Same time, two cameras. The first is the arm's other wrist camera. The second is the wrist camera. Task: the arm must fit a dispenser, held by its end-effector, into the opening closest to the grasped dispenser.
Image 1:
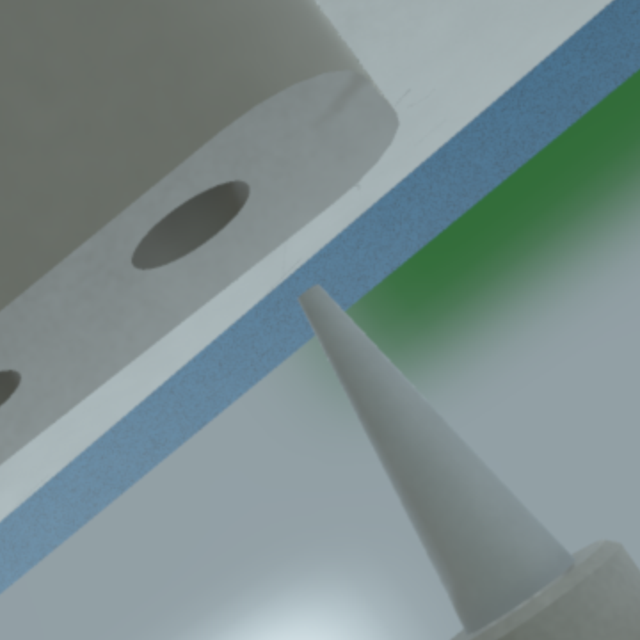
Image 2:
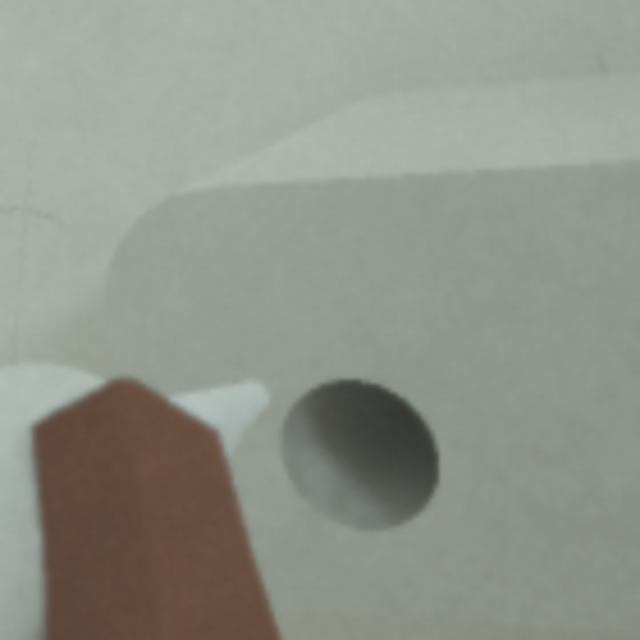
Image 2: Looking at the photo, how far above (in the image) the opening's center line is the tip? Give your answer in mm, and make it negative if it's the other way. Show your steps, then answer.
Tip at [253, 397], opening at [358, 455]
Gap along the axis ≈ 8.8 mm
Pushed straight in, it lands at [296, 365]
Its miss has a component of 75.3 px up in the image
Scale that way ≈ 12.49 px/mm
Offset = 75.3 / 12.49 = 6.0 mm
Answer: 6.0

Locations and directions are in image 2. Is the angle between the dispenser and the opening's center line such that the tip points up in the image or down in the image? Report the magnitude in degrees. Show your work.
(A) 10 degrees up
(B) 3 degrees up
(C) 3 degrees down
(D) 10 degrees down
Tip at [253, 397]
30 mm back along its center line: [76, 504]
If it were straight, that would be at [73, 528]
The difference has a component of 23.9 px up in the image
At about 14.96 px/mm, that's 23.9 / 14.96 = 1.6 mm
Its back end leans asin(1.6 / 30) = 3° that way, so its tip points down in the image
Answer: C

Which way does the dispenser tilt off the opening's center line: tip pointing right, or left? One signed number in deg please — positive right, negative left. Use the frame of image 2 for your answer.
0
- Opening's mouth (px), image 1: [191, 226]
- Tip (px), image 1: [308, 292]
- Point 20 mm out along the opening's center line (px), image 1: [326, 420]
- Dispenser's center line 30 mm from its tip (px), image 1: [505, 575]
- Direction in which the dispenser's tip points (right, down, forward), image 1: [-0.57, -0.82, 0.05]
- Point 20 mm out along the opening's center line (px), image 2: [260, 541]
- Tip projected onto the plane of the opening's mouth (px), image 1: [251, 211]

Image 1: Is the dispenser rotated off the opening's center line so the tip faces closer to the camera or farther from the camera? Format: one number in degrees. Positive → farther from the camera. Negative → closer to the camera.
-3
